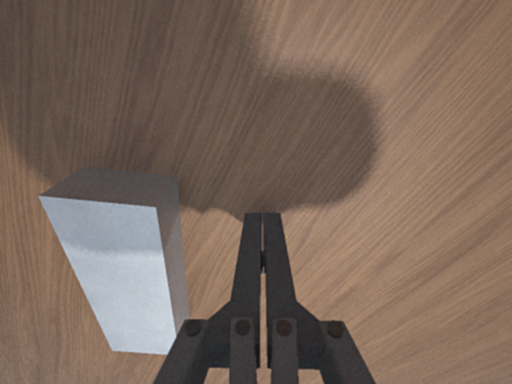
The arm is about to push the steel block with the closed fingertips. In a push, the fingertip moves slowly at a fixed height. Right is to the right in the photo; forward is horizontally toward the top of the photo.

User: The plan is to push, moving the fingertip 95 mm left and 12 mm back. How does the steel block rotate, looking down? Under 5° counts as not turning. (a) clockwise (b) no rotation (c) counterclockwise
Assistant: c

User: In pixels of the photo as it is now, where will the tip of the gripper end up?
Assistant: [99, 238]

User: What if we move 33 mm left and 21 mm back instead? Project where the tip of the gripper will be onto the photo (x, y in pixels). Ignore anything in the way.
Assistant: [208, 250]

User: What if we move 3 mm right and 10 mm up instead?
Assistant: [269, 237]

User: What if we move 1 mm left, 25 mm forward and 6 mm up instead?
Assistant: [260, 191]
